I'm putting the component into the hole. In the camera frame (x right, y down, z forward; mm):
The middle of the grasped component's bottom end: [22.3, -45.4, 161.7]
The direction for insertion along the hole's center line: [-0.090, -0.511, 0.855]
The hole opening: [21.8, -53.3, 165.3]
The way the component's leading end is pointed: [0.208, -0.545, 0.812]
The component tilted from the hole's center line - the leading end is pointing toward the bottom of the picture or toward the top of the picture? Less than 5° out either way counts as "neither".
neither
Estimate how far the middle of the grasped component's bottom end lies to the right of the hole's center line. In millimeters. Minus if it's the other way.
0
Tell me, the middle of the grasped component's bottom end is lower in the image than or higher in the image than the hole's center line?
Lower
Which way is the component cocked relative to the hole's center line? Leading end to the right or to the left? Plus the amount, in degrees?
Right, 17°
